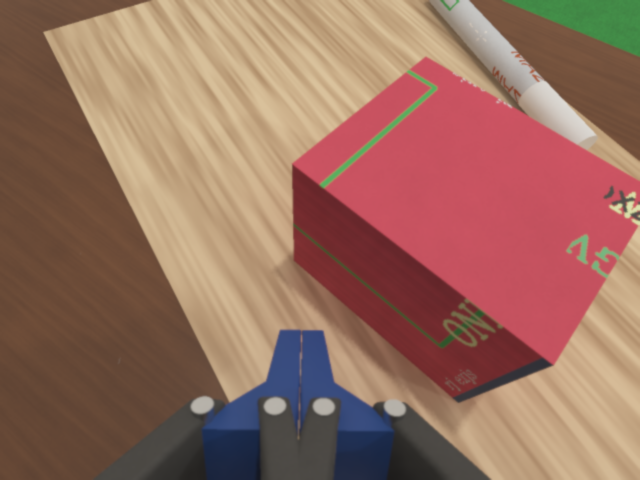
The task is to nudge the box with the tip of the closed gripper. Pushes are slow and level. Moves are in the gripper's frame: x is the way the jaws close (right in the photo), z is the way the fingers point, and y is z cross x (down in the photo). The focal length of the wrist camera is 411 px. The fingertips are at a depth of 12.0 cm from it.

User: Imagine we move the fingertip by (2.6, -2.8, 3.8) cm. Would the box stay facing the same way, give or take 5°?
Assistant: No

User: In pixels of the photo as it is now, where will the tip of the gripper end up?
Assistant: (378, 224)

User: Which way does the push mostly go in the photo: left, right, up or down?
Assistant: up

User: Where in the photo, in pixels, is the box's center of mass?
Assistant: (442, 232)

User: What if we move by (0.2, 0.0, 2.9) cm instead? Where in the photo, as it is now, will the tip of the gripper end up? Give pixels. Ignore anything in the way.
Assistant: (307, 304)

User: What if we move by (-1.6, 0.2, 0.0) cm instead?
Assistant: (245, 363)
